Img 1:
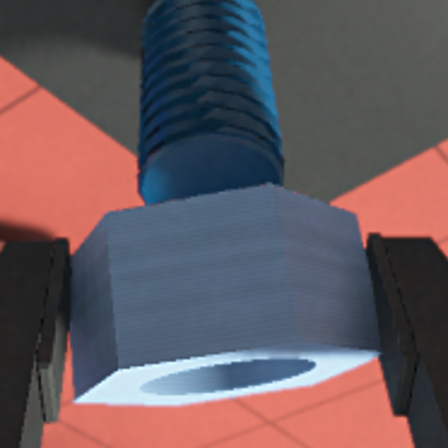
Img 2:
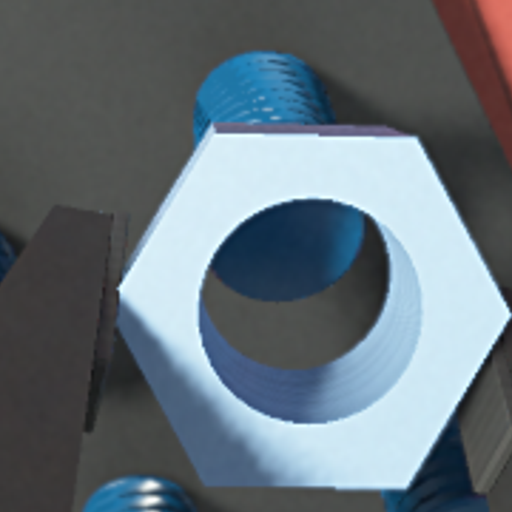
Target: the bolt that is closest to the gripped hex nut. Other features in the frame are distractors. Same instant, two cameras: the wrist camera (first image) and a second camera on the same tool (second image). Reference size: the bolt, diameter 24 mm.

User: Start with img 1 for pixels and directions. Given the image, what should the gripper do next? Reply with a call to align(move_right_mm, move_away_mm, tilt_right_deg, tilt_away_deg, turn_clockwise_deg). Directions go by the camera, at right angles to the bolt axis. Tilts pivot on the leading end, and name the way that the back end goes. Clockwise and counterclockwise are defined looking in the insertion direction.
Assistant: align(0.9, 0.0, -5, -21, 0)
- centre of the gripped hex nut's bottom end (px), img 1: [208, 237]
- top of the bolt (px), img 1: [211, 188]
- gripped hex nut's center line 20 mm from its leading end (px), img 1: [227, 374]
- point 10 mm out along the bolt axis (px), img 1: [214, 239]
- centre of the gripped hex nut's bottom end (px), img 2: [295, 273]
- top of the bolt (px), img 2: [282, 233]
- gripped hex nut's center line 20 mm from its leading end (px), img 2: [310, 310]
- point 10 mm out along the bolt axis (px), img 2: [289, 274]
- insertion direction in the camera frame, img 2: [-0.07, -0.36, 0.93]
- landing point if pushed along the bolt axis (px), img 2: [288, 234]
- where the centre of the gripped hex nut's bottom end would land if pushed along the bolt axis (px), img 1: [206, 188]
